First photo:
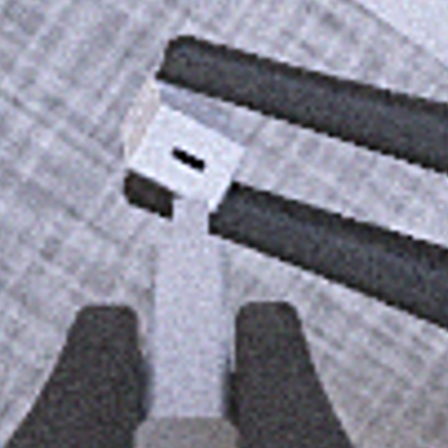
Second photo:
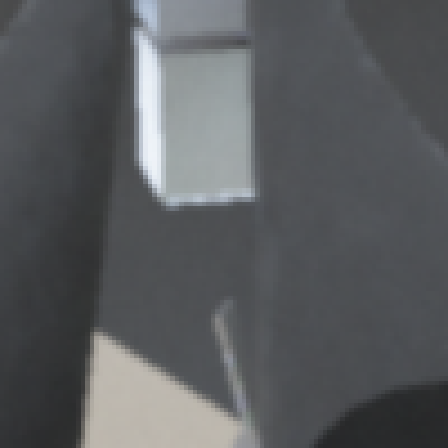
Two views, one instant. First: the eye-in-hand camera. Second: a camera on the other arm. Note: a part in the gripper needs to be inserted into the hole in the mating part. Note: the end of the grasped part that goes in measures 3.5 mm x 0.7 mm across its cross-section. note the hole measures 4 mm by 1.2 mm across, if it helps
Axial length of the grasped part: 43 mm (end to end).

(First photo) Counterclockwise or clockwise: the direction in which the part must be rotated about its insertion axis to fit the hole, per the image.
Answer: clockwise

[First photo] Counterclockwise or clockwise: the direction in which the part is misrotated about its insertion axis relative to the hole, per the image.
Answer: counterclockwise

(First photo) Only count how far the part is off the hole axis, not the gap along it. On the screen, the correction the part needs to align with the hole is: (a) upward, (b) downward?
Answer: (a) upward

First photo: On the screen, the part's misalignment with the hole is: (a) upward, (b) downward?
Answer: (b) downward

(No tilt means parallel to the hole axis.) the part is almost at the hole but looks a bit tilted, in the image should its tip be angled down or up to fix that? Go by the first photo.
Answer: its tip should be angled down.

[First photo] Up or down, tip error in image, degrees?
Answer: Up 12°

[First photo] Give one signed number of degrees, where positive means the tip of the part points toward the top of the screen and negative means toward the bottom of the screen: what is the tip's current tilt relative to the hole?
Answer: 12

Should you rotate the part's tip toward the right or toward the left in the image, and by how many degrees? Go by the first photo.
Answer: Toward the left, 4°

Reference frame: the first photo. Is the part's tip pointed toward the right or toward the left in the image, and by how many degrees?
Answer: Toward the right, 4°
